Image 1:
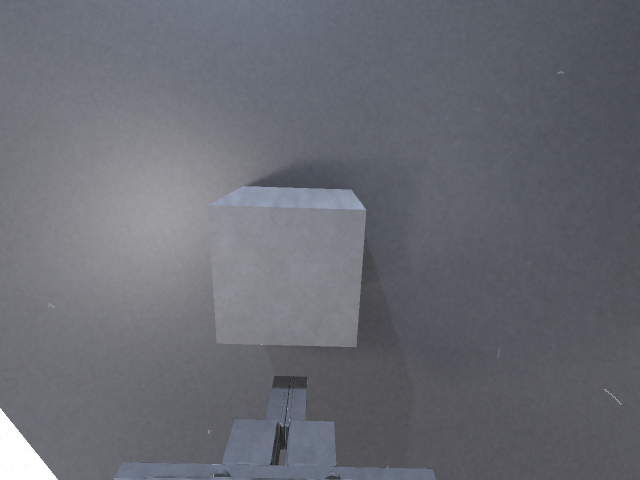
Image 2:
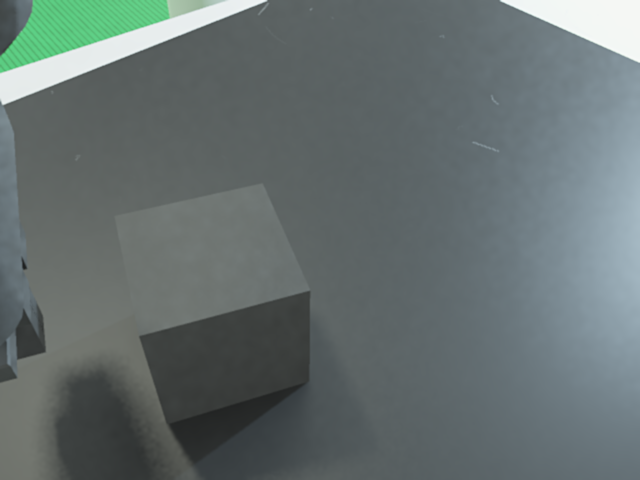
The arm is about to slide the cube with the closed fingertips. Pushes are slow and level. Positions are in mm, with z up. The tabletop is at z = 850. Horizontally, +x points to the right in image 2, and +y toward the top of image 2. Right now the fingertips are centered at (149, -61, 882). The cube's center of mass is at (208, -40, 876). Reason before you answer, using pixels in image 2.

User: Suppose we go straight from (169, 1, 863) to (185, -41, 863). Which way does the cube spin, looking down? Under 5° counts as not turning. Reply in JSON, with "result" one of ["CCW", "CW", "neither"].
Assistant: Center of mass: (215, 301)
Path: (137, 243) to (156, 326)
Looking along the push, its line passes 22 mm right of the center of mass.
Pushing on the right turns it counterclockwise.
Answer: {"result": "CCW"}
